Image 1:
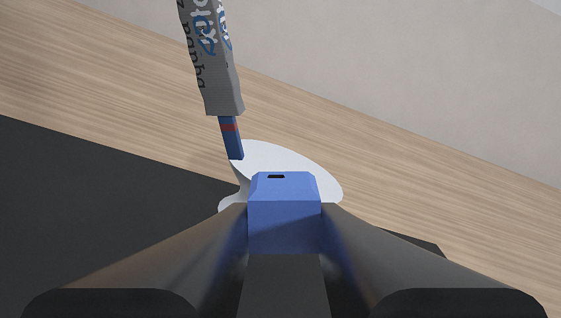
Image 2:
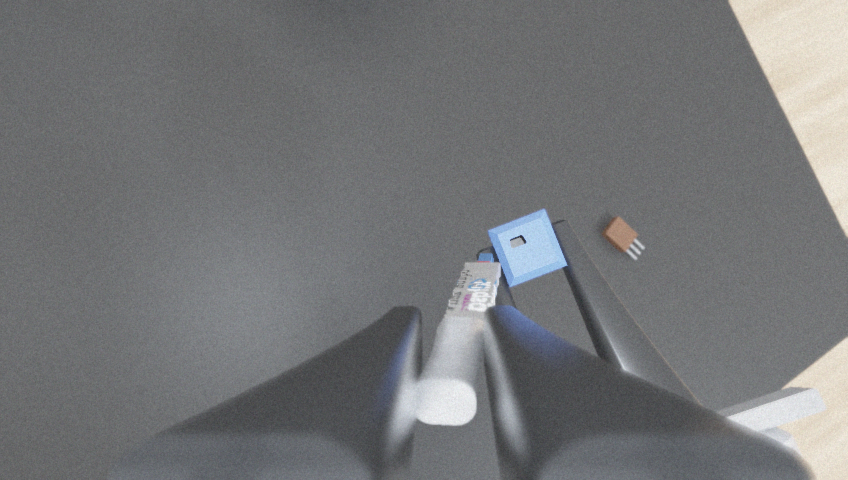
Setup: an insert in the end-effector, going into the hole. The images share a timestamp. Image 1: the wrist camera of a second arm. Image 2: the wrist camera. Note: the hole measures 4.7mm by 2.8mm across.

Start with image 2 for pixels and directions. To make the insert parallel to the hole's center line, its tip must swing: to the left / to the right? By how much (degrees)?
Left, 4°
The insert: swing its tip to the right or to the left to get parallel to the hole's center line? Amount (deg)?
Left, 4°
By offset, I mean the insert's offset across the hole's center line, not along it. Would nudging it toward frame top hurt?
No
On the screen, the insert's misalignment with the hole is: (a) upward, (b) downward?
(b) downward
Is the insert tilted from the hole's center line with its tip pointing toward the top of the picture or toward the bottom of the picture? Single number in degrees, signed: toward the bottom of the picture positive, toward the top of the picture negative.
-16
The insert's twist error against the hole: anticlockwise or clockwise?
The twist error is clockwise.
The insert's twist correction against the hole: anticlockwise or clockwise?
The twist correction is anticlockwise.
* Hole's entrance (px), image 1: (276, 176)
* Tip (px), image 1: (237, 157)
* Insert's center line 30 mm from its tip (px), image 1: (208, 41)
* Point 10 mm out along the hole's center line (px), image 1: (275, 139)
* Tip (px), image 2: (486, 257)
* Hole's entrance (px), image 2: (517, 241)
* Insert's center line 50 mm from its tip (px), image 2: (467, 319)
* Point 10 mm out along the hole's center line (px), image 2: (518, 239)
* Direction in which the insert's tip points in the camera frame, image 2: [0.17, -0.22, 0.96]
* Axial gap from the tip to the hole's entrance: 5.4 mm
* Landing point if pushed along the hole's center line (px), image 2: (486, 257)
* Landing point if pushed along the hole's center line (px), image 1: (237, 177)
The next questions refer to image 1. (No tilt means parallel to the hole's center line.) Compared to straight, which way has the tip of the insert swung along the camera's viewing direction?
Away from the camera
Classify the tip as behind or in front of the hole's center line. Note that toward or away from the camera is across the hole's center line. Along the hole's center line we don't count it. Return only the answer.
In front
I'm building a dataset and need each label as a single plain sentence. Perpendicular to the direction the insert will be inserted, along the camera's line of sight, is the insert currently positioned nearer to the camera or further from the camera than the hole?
It is positioned nearer to the camera.
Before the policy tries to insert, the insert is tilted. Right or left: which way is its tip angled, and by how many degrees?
Right, 10 degrees
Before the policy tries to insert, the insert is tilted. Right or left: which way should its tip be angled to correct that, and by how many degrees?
Left, 10 degrees
